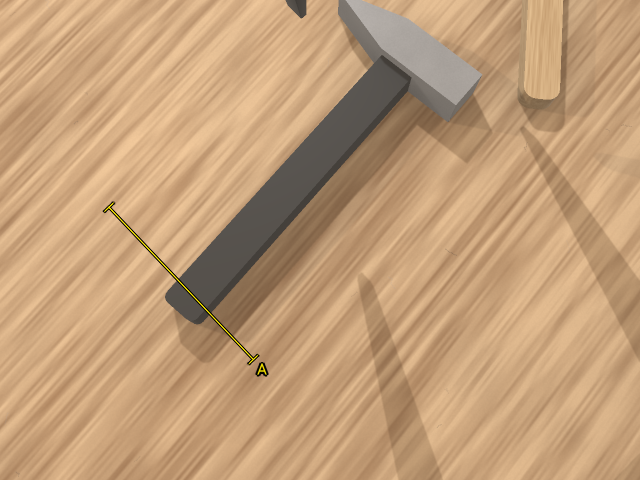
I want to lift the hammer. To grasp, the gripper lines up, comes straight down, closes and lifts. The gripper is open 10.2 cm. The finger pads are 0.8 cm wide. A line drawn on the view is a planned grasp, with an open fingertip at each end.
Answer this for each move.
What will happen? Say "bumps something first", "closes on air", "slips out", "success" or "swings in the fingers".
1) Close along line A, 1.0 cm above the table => swings in the fingers
